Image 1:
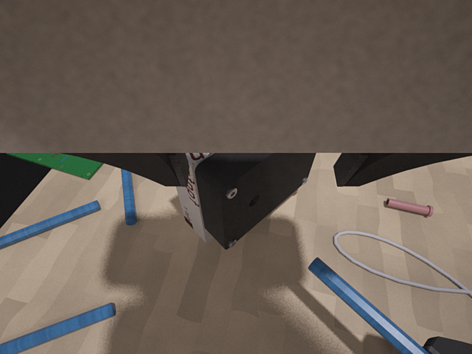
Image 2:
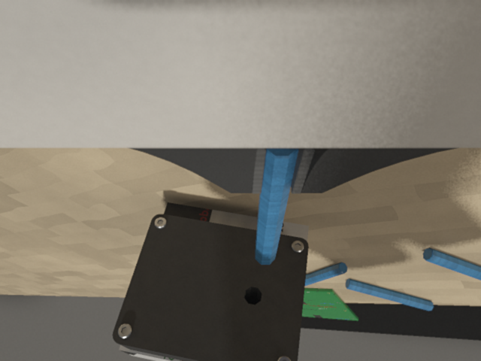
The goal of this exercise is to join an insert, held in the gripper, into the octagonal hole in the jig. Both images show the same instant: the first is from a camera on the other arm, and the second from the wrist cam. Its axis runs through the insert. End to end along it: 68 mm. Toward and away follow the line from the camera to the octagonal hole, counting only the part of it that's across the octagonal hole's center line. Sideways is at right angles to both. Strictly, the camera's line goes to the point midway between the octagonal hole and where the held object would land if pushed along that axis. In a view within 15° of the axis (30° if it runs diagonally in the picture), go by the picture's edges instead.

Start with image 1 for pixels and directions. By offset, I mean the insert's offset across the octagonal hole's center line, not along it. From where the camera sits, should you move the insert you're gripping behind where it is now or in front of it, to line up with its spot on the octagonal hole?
In front
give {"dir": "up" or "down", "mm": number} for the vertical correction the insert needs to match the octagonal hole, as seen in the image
{"dir": "up", "mm": 4.4}
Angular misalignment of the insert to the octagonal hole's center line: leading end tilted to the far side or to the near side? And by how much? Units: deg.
0°
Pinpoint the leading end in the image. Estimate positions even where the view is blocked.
(312, 262)
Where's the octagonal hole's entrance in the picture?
(254, 200)
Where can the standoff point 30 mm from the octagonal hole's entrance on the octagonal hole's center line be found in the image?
(296, 236)
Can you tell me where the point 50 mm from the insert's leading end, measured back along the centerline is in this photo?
(410, 349)
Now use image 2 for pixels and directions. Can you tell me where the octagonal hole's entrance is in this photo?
(253, 295)
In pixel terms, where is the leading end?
(264, 255)
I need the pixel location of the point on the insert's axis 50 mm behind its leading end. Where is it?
(274, 187)
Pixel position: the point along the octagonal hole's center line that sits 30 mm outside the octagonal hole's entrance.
(254, 276)
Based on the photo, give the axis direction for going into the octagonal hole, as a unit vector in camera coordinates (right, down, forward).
[0.01, 0.52, 0.85]
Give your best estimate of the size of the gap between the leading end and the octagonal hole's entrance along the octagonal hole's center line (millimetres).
43.4 mm
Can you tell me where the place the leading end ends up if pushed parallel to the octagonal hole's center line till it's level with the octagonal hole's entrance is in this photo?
(260, 287)
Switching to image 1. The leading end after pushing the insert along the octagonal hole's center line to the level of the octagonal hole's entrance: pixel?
(250, 207)
